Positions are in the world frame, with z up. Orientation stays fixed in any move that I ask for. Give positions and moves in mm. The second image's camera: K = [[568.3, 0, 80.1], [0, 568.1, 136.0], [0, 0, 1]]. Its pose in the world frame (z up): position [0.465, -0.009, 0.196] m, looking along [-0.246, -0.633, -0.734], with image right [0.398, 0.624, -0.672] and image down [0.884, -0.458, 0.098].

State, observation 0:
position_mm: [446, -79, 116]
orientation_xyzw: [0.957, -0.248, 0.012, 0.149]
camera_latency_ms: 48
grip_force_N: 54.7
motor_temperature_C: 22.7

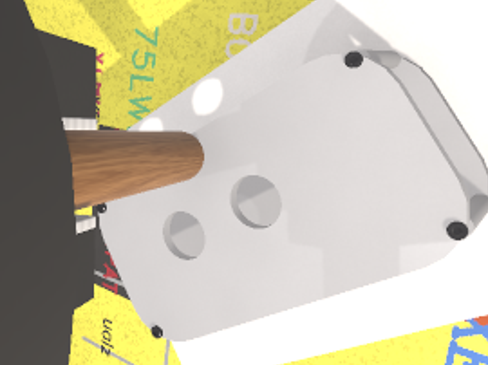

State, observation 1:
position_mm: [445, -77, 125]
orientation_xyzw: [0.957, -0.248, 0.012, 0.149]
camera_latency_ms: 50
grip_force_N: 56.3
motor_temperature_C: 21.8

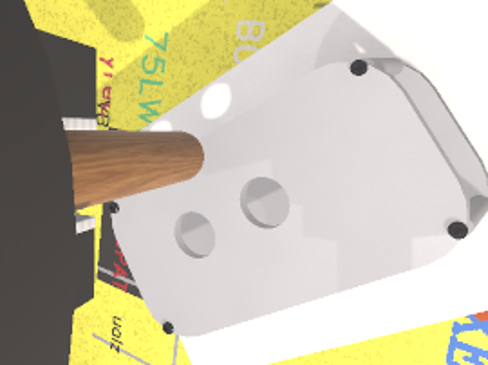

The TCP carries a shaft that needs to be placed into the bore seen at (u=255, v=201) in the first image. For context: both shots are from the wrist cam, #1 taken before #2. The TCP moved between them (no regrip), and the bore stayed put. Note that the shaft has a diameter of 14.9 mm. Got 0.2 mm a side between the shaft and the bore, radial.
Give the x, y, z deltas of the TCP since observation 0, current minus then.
[-1, 2, 9]
